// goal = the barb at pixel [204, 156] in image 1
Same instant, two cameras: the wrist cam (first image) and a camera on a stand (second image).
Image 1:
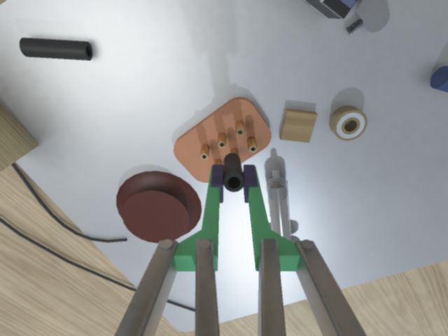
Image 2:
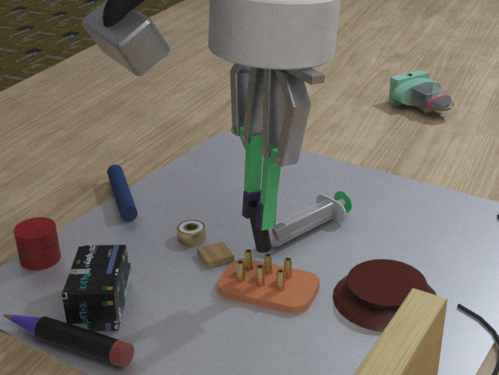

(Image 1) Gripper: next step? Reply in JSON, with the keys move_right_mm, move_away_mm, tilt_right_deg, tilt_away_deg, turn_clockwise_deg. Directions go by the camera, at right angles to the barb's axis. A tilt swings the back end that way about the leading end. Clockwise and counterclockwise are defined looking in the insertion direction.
{"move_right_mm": -19.5, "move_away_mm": 2.8, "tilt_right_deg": 0, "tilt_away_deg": 10, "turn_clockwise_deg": 0}
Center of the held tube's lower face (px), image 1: [232, 160]
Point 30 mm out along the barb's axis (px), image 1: [200, 178]
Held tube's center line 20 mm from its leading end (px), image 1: [232, 170]
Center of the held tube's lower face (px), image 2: [264, 248]
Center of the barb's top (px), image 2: [280, 271]
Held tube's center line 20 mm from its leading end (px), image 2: [259, 226]
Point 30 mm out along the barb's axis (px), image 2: [280, 235]
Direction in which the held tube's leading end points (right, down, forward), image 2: [0.17, 0.82, 0.55]
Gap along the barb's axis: 9.1 mm
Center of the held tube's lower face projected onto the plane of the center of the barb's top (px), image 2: [264, 258]
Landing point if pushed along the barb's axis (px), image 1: [231, 154]
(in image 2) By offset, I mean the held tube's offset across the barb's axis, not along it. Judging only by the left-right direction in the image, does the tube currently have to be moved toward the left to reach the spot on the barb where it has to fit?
No
